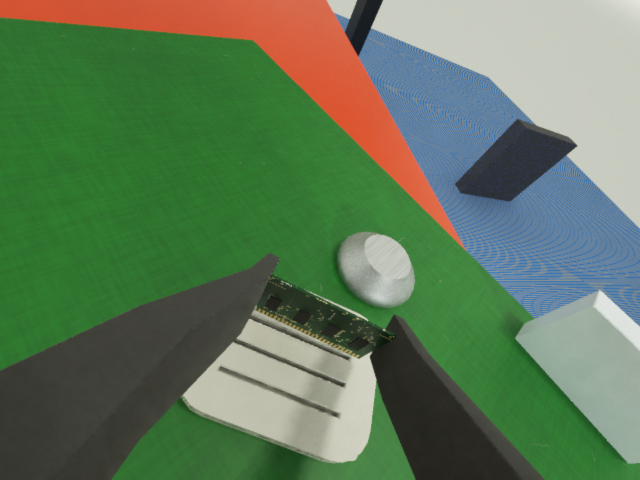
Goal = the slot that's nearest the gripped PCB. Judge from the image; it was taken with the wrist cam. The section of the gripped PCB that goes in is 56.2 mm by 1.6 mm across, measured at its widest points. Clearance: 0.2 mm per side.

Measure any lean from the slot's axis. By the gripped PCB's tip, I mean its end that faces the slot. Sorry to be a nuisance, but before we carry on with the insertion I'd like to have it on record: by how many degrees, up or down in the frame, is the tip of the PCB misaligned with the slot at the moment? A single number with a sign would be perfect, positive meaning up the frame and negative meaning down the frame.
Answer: +2°
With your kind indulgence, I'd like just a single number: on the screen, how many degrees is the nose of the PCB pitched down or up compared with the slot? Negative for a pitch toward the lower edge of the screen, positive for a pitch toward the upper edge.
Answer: +2°
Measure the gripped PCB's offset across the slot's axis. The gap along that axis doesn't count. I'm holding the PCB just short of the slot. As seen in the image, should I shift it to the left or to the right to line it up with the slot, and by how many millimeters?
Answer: To the left, 3.3 mm
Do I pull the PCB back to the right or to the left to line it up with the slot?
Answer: left
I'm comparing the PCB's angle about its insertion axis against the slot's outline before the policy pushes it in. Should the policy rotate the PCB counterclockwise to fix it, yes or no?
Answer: Yes.
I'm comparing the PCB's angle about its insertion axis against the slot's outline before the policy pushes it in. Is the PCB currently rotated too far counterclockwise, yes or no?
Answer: No.
